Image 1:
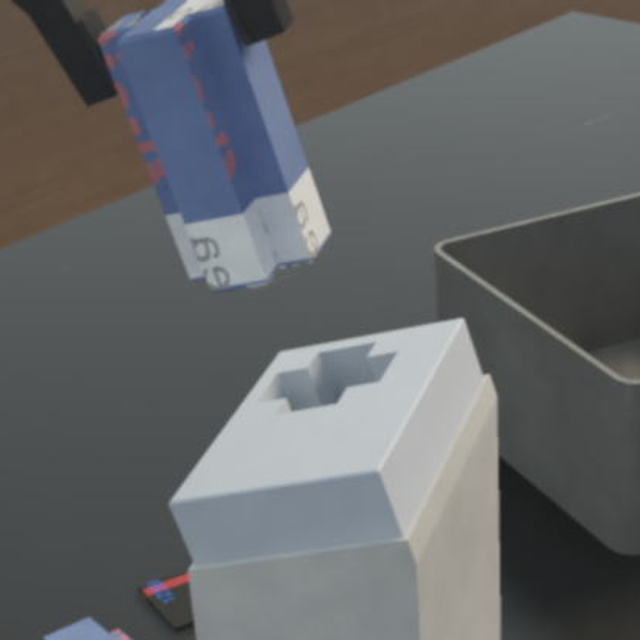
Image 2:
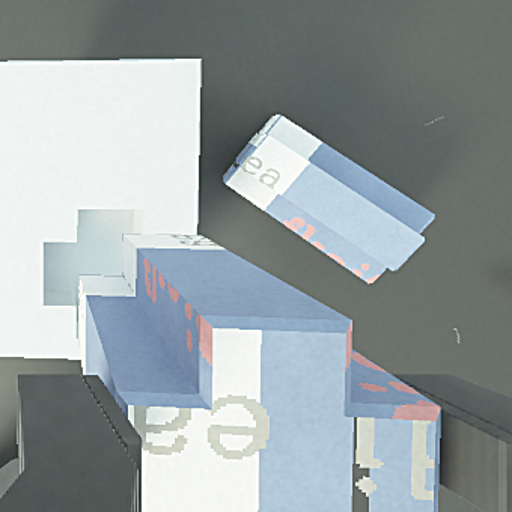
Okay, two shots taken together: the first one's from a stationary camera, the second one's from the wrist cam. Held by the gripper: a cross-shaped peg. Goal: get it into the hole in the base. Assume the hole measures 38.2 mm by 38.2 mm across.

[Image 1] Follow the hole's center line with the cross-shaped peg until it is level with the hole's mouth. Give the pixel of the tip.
(307, 381)

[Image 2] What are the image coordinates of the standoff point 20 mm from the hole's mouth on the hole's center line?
(121, 293)

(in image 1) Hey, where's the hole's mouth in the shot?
(327, 377)

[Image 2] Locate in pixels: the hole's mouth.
(109, 275)

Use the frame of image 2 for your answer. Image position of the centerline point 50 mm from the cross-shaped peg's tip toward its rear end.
(224, 402)

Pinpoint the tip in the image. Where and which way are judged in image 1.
(262, 261)

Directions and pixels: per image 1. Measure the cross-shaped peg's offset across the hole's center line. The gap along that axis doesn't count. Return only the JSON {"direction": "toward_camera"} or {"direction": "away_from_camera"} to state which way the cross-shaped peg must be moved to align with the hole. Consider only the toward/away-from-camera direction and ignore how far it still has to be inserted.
{"direction": "toward_camera"}

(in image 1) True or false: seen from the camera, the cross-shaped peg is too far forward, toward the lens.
False

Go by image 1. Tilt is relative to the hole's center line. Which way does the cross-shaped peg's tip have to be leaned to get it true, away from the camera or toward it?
Toward

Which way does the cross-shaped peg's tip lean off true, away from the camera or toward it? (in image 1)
Away

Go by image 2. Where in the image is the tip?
(159, 312)

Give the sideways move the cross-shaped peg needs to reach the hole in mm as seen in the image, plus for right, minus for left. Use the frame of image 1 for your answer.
+5 mm

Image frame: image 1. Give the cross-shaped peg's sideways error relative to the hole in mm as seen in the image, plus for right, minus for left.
-5 mm

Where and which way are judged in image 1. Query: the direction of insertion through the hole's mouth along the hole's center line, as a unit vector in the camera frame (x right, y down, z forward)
[0.29, 0.85, 0.43]

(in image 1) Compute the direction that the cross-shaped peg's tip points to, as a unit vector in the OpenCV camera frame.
[0.27, 0.84, 0.47]

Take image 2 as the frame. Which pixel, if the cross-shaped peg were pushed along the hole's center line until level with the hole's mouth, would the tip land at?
(130, 273)

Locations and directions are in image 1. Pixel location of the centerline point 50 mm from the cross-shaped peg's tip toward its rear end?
(199, 87)

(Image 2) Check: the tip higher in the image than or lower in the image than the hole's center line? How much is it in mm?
0 mm
